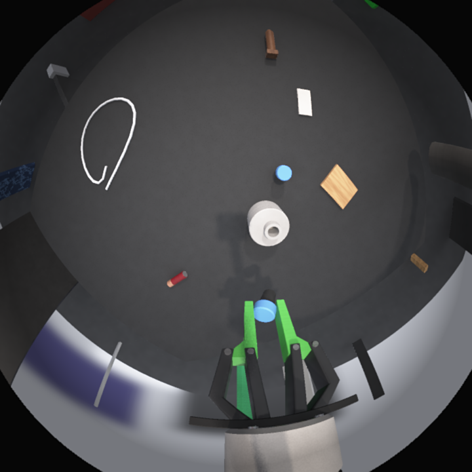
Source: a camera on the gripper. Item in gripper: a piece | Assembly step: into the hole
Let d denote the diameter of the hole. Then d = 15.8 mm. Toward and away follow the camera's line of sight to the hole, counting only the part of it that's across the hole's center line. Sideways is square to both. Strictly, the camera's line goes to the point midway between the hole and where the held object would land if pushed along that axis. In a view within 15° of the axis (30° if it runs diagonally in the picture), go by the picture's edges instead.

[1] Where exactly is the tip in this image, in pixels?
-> (269, 293)
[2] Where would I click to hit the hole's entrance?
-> (273, 231)
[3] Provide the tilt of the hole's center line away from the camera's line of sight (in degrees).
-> 28°
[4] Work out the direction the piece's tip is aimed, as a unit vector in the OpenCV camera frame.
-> [0.35, -0.42, 0.84]
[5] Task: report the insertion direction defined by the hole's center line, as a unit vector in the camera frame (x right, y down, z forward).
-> [0.00, -0.45, 0.90]
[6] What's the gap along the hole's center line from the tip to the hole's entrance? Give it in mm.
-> Unclear at this size: about 67 to 90 mm. A closer look would help.
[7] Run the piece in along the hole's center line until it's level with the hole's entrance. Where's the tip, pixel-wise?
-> (259, 250)
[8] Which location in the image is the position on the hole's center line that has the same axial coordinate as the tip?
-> (290, 271)
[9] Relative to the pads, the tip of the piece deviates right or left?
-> Right
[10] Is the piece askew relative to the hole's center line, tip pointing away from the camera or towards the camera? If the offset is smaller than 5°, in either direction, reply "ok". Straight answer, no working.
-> Away
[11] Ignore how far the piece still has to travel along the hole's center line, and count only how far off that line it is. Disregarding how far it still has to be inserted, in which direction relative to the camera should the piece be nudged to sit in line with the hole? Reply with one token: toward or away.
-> toward
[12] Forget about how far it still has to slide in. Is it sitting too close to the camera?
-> No
